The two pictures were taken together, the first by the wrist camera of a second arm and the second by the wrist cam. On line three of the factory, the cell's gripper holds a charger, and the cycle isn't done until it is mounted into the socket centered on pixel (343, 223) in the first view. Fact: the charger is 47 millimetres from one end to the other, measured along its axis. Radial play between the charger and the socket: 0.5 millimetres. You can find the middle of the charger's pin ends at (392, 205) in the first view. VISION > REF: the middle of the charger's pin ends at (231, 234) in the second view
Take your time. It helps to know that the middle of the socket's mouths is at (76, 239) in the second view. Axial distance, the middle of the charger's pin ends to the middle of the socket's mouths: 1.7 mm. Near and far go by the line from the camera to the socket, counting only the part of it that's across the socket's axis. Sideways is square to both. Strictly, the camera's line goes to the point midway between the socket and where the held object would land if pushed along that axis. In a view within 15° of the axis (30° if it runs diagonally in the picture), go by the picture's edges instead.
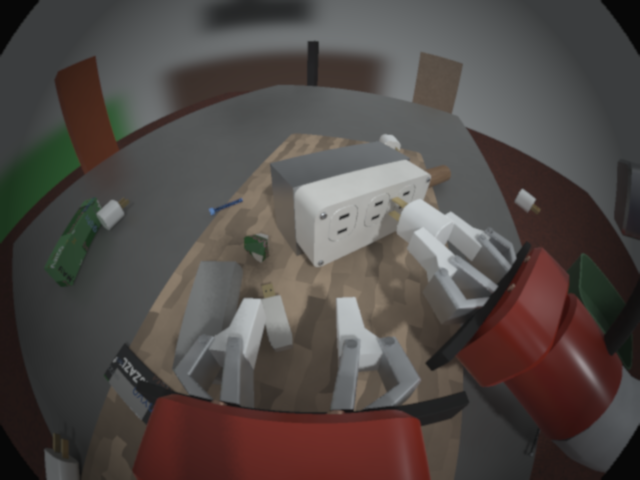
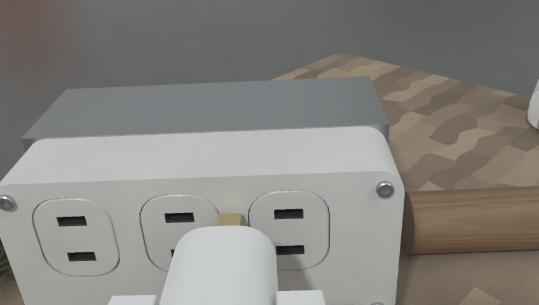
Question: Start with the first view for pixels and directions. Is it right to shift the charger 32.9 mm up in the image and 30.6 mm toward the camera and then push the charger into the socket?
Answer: No. That move goes the wrong way. Swing the charger's rear end 3° down in the image and 3° away from the camera, pivoting on its tip. Move the charger 32.9 mm down in the image and 30.6 mm toward the camera. Then guide it straight in.
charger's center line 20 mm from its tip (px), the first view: (412, 219)
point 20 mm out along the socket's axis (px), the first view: (362, 243)
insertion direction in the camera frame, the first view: [-0.52, -0.62, 0.58]
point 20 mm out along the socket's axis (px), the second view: (50, 288)
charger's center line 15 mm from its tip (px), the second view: (227, 267)
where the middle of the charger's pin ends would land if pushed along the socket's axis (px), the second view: (232, 230)
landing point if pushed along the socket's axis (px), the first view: (391, 204)
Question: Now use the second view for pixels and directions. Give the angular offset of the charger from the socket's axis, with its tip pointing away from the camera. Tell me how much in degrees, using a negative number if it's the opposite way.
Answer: 4
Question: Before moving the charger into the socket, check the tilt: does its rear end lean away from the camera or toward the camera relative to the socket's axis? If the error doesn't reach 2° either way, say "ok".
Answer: toward
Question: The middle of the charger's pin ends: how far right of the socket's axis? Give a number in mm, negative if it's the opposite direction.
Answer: 40.8
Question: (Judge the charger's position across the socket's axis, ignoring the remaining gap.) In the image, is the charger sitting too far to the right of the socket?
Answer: Yes
